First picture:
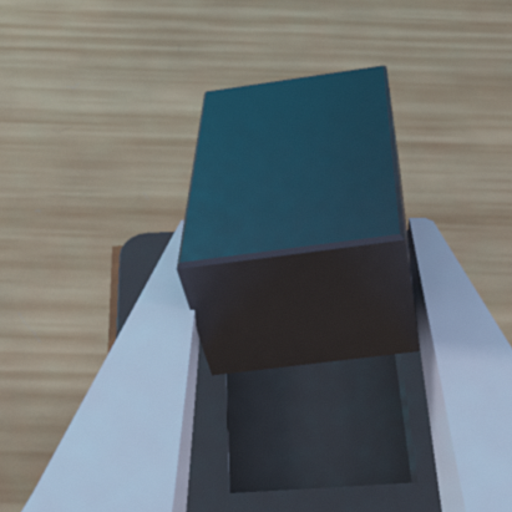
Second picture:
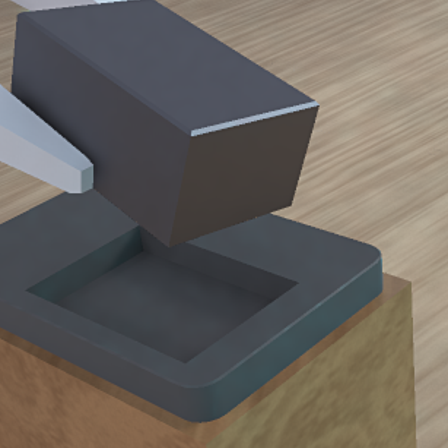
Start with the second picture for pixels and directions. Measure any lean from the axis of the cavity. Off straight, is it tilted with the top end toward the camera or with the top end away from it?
Top toward
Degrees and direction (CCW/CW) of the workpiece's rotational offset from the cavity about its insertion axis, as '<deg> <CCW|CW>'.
3 CW
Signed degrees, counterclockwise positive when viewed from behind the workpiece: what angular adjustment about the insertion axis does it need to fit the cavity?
+3
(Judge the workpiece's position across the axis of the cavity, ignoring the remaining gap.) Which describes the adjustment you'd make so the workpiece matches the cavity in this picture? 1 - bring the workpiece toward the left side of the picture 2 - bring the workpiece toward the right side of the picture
1
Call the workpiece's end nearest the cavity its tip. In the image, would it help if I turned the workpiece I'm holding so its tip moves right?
Yes
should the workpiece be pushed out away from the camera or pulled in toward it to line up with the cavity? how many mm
pushed out away from the camera, 2.8 mm
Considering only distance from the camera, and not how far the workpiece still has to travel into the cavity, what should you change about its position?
Move it farther from the camera
